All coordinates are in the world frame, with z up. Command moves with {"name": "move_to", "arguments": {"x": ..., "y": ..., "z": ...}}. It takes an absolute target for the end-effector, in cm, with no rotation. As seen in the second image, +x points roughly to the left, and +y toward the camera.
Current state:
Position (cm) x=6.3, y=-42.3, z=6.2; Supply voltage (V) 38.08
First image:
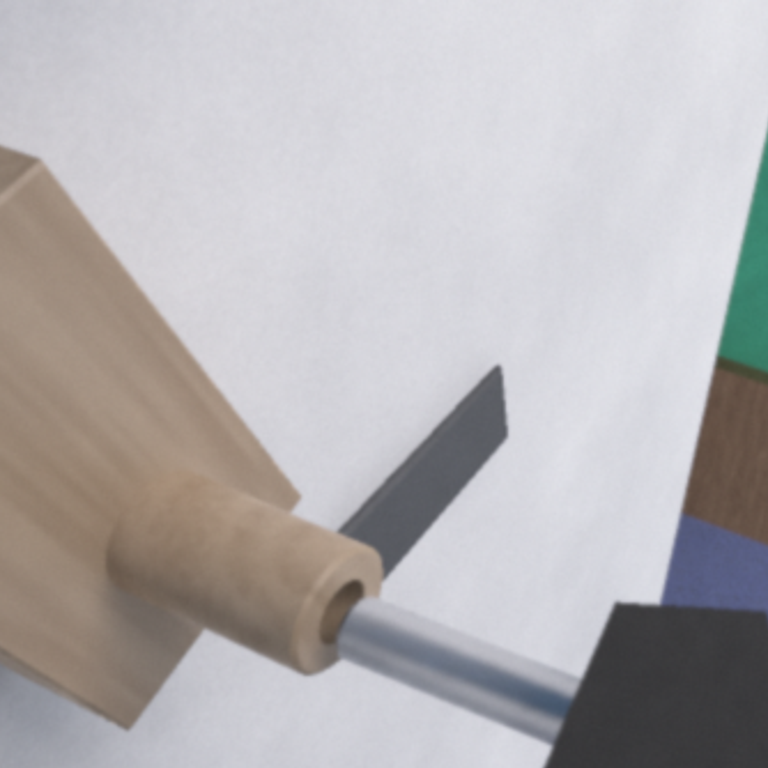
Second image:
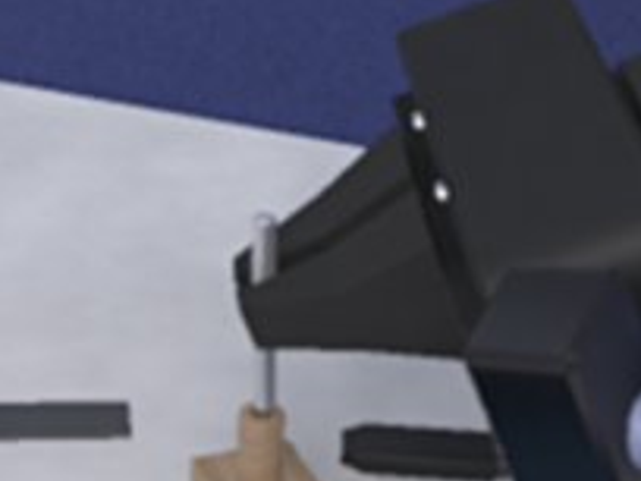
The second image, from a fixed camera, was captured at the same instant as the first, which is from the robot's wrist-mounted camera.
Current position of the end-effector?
x=6.3, y=-42.3, z=6.2
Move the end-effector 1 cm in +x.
{"name": "move_to", "arguments": {"x": 7.3, "y": -42.3, "z": 6.2}}
